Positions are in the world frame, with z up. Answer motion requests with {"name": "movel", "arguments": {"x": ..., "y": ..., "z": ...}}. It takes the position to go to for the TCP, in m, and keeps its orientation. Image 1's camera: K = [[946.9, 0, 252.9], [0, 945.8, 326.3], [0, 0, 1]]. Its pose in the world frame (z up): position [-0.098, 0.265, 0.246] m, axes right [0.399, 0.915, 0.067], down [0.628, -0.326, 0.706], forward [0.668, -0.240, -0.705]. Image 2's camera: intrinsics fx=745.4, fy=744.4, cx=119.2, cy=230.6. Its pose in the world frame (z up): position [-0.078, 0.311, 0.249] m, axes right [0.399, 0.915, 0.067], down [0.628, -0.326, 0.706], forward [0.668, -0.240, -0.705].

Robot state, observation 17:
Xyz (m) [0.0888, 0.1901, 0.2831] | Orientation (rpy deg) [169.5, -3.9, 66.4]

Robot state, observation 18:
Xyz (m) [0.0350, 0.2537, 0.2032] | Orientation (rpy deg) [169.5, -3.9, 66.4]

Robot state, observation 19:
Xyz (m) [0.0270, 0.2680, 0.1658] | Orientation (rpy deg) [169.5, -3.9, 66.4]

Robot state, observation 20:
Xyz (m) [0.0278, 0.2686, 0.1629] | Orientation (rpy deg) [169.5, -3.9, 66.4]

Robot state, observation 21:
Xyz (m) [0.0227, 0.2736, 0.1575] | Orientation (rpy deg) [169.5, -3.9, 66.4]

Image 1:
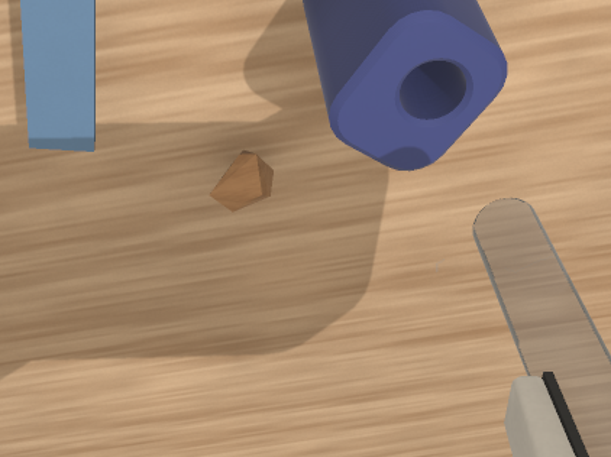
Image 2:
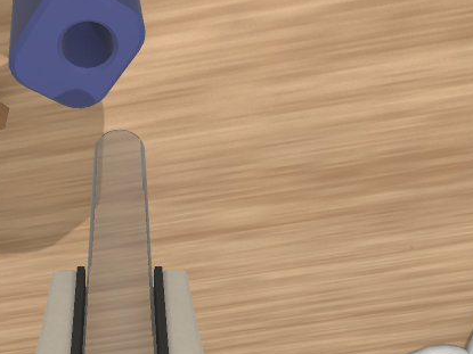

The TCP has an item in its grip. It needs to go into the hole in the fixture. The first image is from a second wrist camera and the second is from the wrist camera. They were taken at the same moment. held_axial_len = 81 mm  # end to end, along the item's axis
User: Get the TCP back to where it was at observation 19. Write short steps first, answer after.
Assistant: Now at [0.0227, 0.2736, 0.1575]
Move by [0.0043, -0.0056, 0.0083]
x: 0.0227 + 0.0043 = 0.0270
y: 0.2736 - 0.0056 = 0.2680
z: 0.1575 + 0.0083 = 0.1658
Final answer: {"name": "movel", "arguments": {"x": 0.0270, "y": 0.2680, "z": 0.1658}}

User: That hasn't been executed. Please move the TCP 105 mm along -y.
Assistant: {"name": "movel", "arguments": {"x": 0.0227, "y": 0.1686, "z": 0.1575}}

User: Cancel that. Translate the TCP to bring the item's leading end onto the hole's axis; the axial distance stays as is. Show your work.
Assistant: Now at [0.0227, 0.2736, 0.1575]
Move by [-0.0071, -0.0039, 0.0000]
x: 0.0227 - 0.0071 = 0.0156
y: 0.2736 - 0.0039 = 0.2697
z: 0.1575 + 0.0000 = 0.1575
Final answer: {"name": "movel", "arguments": {"x": 0.0156, "y": 0.2697, "z": 0.1575}}
